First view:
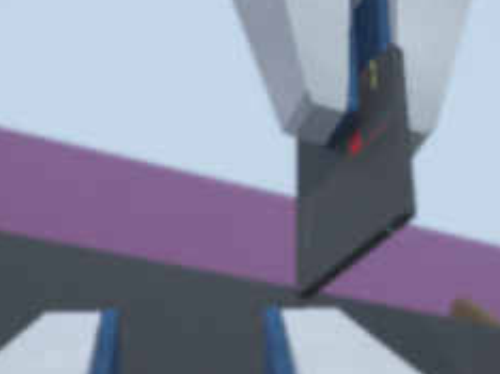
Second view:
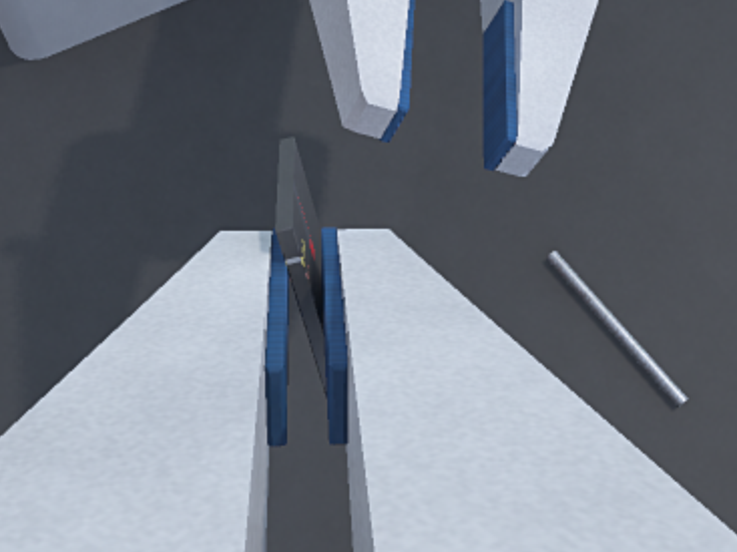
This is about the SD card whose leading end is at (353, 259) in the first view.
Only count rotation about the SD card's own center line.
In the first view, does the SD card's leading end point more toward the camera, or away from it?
Toward
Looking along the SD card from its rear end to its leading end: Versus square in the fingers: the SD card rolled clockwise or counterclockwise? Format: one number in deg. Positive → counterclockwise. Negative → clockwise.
+14.1
